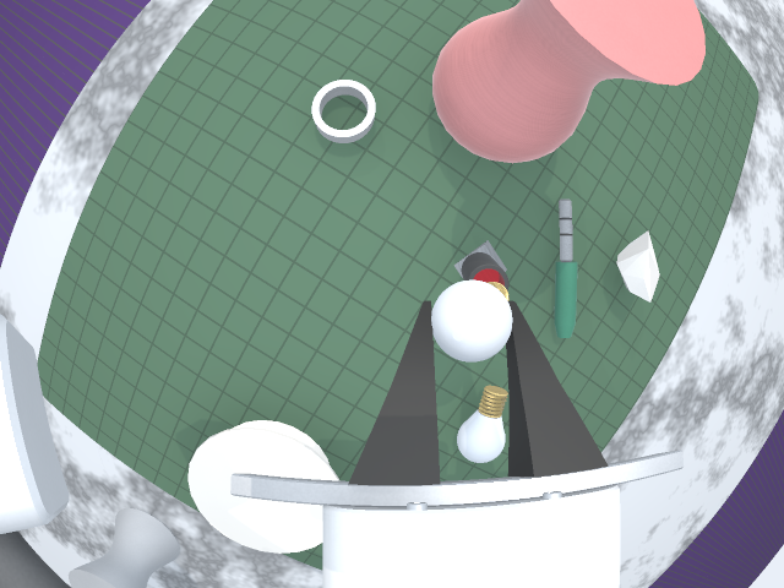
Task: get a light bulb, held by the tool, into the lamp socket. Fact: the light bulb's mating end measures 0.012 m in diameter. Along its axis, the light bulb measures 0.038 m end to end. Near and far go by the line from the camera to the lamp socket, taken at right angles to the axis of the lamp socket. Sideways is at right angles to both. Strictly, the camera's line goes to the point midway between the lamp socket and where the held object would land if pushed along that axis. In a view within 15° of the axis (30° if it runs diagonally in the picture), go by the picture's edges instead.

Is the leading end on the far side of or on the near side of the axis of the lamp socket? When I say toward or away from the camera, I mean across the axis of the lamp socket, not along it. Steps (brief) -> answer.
Leading end at [493, 297], lamp socket at [488, 285]
Gap along the axis ≈ 13.1 mm
Pushed straight in, it lands at [488, 287]
Its miss has a component of 2.2 px to the far side
Scale that way ≈ 2.5 px/mm
Offset = 2.2 / 2.5 = 0.9 mm
So: far side
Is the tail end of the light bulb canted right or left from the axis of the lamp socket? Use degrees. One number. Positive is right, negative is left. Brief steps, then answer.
Leading end at [493, 297]
30 mm back along its center line: [467, 325]
If it were straight, that would be at [510, 327]
The difference has a component of 36.1 px left
At about 3.59 px/mm, that's 36.1 / 3.59 = 10.1 mm
Its tail end leans asin(10.1 / 30) = 20° that way, so its leading end points right
So: -20
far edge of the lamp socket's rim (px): [496, 298]
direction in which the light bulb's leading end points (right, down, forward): [0.47, -0.27, 0.84]
